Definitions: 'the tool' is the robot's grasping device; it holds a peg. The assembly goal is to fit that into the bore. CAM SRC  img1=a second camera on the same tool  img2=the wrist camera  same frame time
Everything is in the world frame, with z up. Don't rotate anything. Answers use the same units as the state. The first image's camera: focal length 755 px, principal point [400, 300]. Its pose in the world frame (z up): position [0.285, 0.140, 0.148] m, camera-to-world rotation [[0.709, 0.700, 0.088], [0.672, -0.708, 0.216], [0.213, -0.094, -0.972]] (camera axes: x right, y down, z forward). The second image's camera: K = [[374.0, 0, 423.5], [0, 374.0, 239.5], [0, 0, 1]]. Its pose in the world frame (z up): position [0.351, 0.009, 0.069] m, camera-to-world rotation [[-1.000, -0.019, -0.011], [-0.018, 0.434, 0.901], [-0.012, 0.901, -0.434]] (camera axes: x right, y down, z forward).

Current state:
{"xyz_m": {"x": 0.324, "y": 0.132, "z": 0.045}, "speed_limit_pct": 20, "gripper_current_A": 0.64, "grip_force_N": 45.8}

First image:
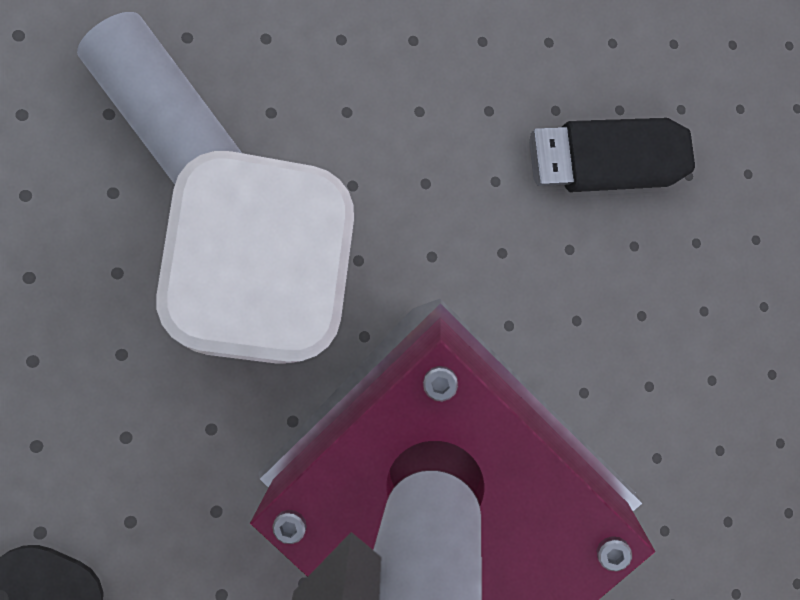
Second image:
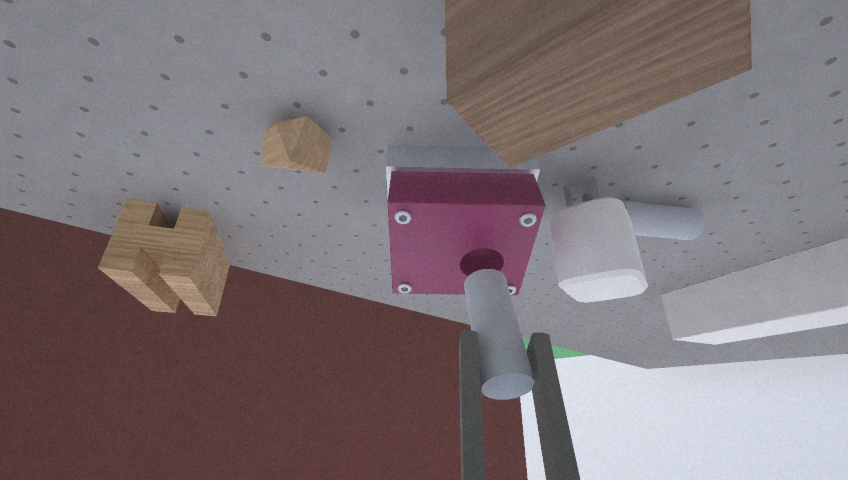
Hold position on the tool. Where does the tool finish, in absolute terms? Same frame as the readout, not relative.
{"x": 0.324, "y": 0.132, "z": 0.045}
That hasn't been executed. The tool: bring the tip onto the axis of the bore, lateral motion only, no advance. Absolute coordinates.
{"x": 0.324, "y": 0.132, "z": 0.045}
